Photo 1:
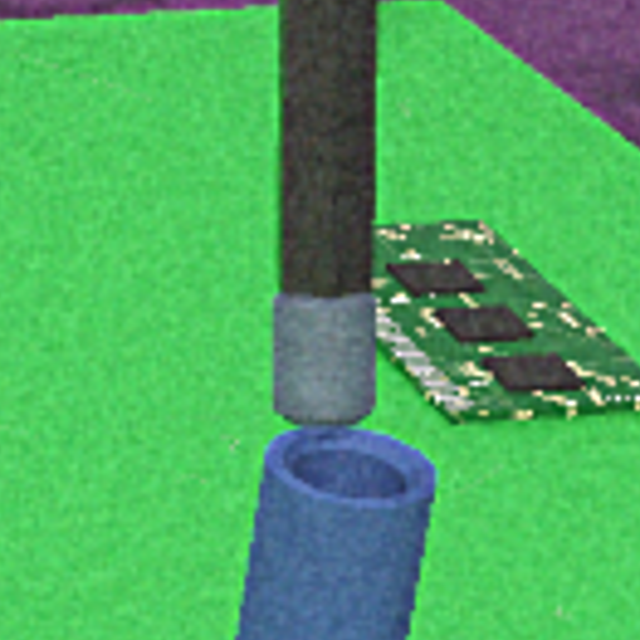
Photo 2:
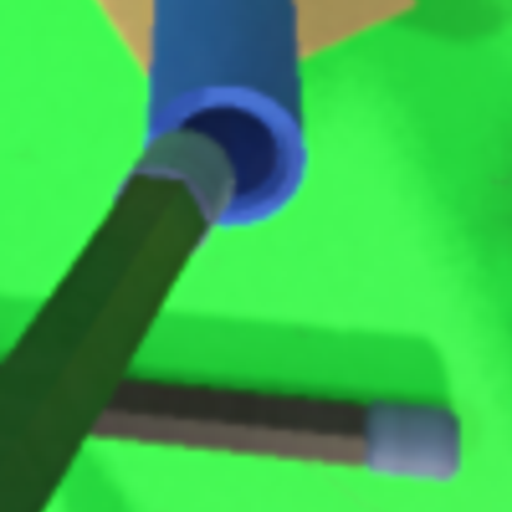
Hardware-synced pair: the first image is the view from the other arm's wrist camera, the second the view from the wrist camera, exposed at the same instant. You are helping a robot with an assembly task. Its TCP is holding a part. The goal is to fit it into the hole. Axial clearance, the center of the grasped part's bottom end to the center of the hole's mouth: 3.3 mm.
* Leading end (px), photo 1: [322, 418]
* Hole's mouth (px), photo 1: [351, 465]
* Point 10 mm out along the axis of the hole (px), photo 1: [369, 358]
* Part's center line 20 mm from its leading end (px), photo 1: [325, 182]
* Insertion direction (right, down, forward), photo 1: [-0.06, 0.89, 0.45]
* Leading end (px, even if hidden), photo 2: [188, 172]
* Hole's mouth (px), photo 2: [224, 157]
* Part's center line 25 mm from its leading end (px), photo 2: [117, 283]
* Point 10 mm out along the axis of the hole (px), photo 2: [224, 216]
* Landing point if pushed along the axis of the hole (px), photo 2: [188, 153]
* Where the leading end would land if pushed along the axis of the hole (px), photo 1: [316, 453]
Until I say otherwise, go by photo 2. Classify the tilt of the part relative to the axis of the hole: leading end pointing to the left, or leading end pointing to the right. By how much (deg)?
12 degrees right
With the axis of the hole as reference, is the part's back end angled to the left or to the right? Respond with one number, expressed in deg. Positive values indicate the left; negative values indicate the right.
12
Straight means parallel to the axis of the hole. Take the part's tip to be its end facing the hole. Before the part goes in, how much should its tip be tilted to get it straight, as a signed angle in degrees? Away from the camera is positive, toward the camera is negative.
-9°
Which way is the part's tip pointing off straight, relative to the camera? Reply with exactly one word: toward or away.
away
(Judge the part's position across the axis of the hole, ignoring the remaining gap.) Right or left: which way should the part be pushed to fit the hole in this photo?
It should be pushed to the right.
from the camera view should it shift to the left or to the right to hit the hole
to the right
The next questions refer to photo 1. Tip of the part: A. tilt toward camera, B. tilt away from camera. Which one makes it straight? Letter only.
B
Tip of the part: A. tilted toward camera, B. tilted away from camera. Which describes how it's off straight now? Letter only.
A
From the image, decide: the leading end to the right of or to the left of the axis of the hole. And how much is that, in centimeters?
0.3 cm left
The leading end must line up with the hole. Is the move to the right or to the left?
Right
